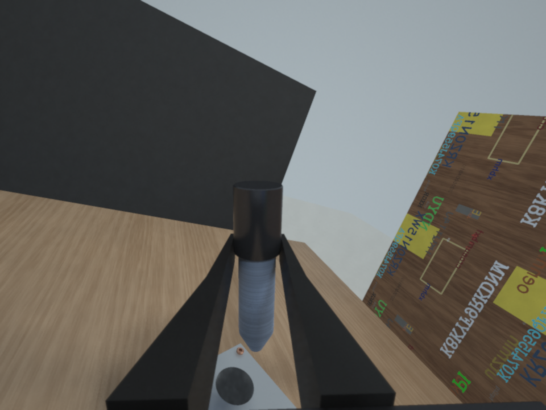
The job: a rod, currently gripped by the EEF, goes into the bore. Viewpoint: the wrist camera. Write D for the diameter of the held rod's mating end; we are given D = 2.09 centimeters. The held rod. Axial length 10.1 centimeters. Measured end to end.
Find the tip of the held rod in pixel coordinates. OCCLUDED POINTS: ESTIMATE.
x=256, y=346
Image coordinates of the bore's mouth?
x=235, y=384
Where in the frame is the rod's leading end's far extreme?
x=257, y=341
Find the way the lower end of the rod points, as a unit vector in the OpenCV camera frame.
[-0.03, 0.97, 0.25]
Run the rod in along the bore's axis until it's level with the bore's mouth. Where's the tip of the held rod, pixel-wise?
x=247, y=366
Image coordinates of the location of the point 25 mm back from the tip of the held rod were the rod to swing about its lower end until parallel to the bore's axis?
x=269, y=313
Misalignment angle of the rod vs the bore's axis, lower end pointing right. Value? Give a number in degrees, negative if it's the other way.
18
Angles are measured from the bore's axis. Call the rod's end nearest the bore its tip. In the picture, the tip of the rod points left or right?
right
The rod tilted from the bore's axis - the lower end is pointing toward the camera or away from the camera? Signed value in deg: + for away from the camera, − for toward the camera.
4
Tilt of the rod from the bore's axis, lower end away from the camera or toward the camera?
away
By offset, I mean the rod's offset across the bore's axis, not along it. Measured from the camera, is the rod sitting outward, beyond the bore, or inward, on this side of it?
Outward
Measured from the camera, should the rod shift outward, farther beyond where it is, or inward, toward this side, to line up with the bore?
Inward
